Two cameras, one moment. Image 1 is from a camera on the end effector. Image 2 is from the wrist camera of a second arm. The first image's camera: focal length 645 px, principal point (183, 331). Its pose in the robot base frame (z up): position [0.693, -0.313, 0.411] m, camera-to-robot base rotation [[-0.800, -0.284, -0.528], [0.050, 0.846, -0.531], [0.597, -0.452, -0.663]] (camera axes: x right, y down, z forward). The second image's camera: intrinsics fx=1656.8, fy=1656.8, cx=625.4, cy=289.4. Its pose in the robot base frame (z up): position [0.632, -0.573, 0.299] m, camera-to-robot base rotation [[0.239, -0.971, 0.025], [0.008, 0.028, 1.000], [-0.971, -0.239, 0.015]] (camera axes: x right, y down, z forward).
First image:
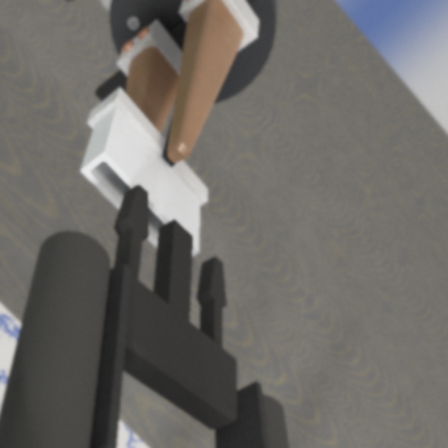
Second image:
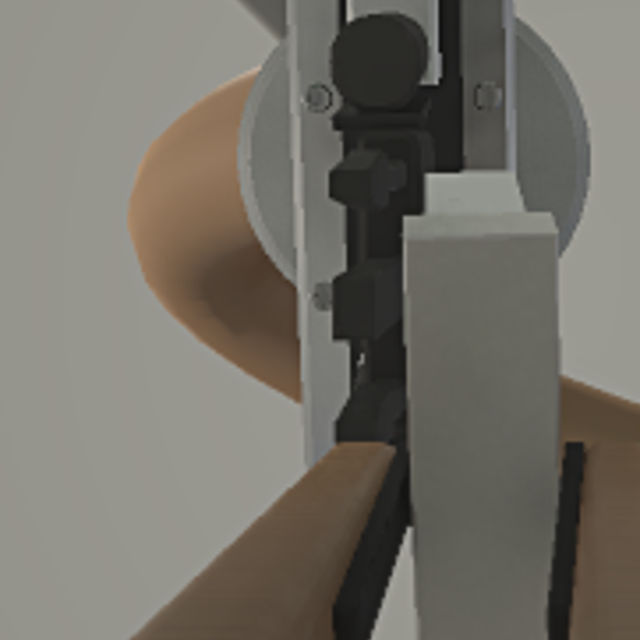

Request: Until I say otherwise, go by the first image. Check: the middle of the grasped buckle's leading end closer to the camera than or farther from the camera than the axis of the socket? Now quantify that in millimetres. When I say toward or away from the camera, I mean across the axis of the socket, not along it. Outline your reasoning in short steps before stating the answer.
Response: The first image: leading end at (176, 230), socket at (142, 213)
The second image: leading end at (352, 310), socket at (475, 362)
Let g be the gap along the axis, d the offset away from the first image's camera, and s the offset to the right in the first image
s ≈ 8.1 mm
In the first image it looks 2.4 mm out along the axis: 0.52 g + 0.85 d - 0.04 s = 2.4
In the second image it looks 6.4 mm out along the axis: 0.28 g - 0.71 d - 0.65 s = 6.4
Solving: g = 19.5 mm, d = -8.7 mm
=> Closer, 8.7 mm

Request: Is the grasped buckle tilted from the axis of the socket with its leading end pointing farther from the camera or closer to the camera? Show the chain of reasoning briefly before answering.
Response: If it were straight, the grasped buckle would be seen about 33° from end-on
It's seen about 43° from end-on
Its tail end leans 43 - 33 = 10° farther from the camera, so its leading end points closer to the camera
=> Closer

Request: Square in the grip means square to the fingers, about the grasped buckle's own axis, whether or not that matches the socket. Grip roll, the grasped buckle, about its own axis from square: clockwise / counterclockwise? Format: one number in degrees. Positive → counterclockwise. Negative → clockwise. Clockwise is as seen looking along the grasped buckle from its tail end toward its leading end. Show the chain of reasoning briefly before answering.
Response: Across its leading end, its midline runs from (168, 234) to (184, 225)
Square in the fingers, that would run from (168, 234) to (184, 225)
So it's rolled about 0°
=> 0
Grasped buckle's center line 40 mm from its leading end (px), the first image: (165, 387)
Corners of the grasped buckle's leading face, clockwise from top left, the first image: (123, 193), (138, 183), (224, 263), (208, 271)
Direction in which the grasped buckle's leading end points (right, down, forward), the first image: [0.04, -0.79, 0.62]
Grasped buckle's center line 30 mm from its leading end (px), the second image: (396, 279)
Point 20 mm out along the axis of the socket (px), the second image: (470, 307)
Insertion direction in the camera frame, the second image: [0.11, 0.24, -0.96]
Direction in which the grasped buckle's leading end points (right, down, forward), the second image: [-0.01, 0.11, -0.99]
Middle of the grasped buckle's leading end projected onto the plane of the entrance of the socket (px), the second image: (342, 364)
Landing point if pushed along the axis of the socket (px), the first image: (179, 185)

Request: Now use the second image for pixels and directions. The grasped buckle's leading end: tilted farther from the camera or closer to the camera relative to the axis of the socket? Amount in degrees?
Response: Closer, 7°

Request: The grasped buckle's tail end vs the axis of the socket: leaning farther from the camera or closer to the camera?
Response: Farther
